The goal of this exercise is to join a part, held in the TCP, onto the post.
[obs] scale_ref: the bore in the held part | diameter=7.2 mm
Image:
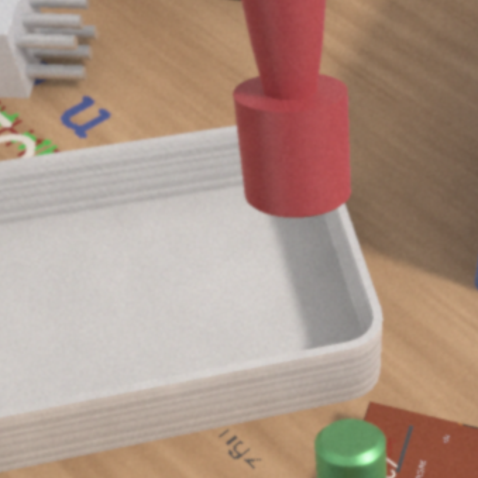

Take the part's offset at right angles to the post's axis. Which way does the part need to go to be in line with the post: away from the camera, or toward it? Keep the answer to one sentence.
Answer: It needs to go toward the camera.
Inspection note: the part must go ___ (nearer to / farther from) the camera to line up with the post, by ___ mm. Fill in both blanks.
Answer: Nearer to, 33 mm
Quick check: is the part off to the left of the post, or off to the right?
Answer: It's off to the left.
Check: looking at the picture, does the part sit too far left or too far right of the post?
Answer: Too far left
